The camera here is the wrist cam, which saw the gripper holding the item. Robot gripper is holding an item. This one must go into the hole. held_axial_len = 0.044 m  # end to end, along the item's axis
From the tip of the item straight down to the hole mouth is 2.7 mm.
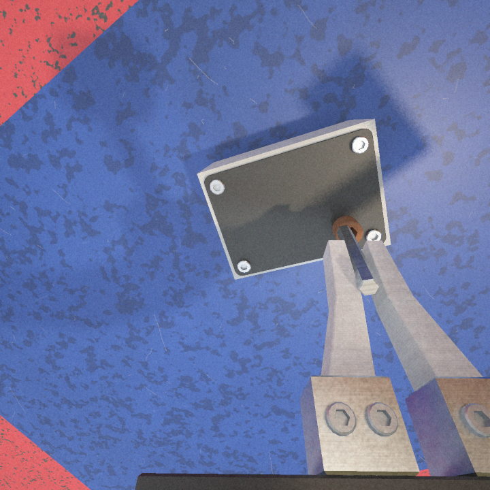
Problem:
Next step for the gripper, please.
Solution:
Tilt the item's tail end 3° to the right, pivoting on its tip. Move the item 3.3 mm to the right and 2.3 mm toward the bottom of the picture. Then push it straight in.
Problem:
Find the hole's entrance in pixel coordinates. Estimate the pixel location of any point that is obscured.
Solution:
(349, 234)
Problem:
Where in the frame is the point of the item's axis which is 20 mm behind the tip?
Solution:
(352, 251)
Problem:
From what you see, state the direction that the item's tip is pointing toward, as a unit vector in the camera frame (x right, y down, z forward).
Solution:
[0.15, -0.40, 0.90]
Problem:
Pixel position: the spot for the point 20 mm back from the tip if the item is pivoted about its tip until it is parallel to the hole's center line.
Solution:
(356, 250)
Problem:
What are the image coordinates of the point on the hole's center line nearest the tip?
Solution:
(351, 236)
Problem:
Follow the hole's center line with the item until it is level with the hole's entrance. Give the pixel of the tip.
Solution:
(342, 228)
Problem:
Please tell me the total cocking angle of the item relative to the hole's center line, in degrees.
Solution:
4
